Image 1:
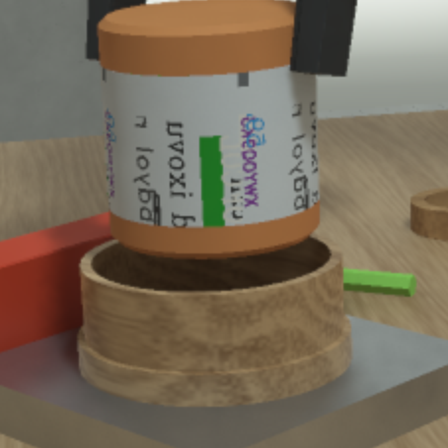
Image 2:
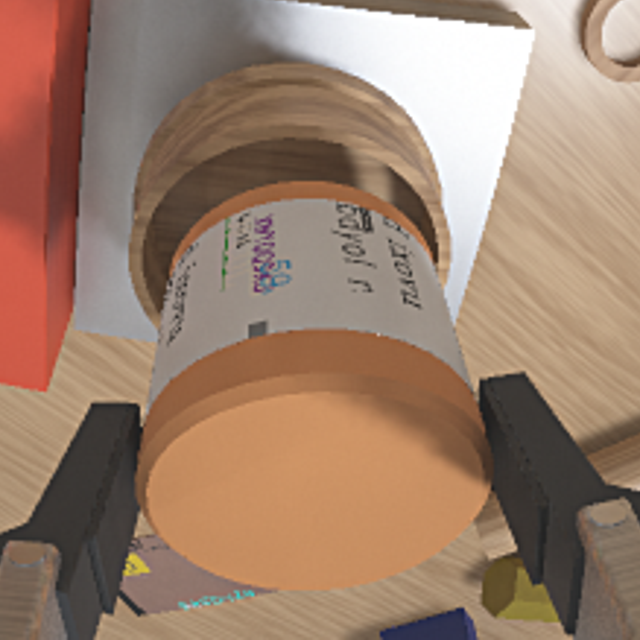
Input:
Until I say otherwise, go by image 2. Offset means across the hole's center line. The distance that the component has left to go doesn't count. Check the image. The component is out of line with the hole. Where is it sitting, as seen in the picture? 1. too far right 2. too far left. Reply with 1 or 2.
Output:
1
